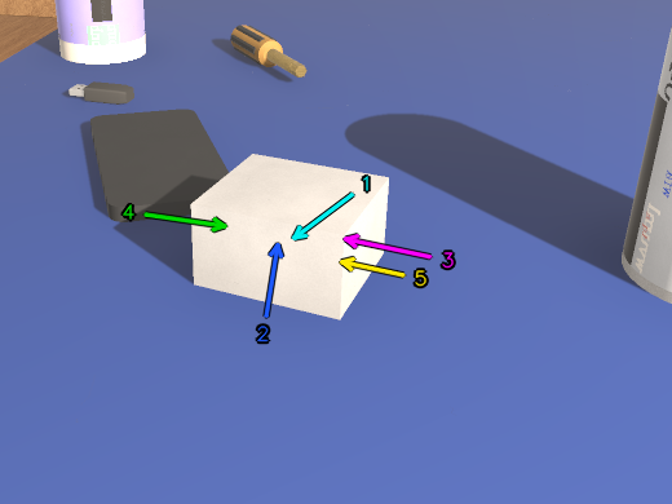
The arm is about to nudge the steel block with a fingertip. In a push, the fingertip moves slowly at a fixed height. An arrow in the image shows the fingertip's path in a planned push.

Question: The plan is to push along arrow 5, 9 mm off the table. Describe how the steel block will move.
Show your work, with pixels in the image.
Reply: The push goes from (403, 275) to (342, 262).
In the image, it goes mostly left.
The center of mass is at (292, 230). Projected to the push's height, it's at (292, 251).
The push's line passes through the center of mass.
Pushing left, through the center of mass, slides it with almost no turn.
Answer: It slides along with almost no turn.
